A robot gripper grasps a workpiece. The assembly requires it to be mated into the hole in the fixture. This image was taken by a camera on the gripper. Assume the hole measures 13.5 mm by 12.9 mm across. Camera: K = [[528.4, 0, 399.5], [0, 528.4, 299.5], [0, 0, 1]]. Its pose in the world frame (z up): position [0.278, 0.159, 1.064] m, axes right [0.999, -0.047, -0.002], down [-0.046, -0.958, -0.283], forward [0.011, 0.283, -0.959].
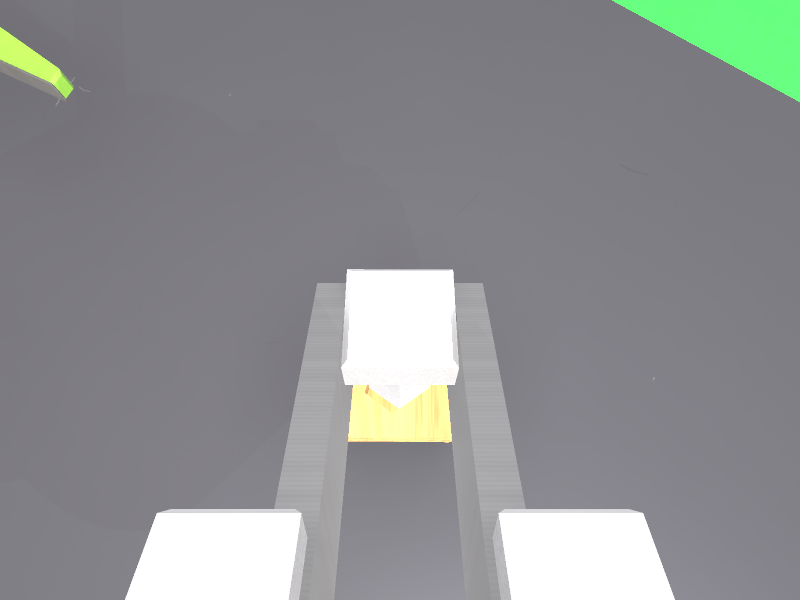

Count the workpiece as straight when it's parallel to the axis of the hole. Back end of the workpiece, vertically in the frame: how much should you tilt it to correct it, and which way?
14°, down

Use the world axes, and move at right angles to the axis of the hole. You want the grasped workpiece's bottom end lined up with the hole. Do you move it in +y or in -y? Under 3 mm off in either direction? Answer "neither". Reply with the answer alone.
neither

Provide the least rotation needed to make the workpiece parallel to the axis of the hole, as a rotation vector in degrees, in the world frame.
[14, -1, 0]

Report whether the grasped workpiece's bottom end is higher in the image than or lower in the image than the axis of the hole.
lower

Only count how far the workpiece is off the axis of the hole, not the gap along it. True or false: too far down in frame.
True

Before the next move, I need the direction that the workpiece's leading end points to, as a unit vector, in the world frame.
[-0.02, -0.24, -0.97]

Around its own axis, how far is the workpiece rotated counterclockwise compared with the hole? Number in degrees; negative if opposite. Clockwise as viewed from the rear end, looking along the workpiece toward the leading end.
1
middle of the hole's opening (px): (392, 383)
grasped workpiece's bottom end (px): (399, 378)
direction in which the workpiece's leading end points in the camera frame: [-0.01, 0.50, 0.86]

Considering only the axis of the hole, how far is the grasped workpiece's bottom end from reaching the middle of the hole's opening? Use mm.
Can't tell exactly from nearly end-on: about 5 to 19 mm. A side view would settle it.
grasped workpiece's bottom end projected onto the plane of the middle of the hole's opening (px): (399, 386)
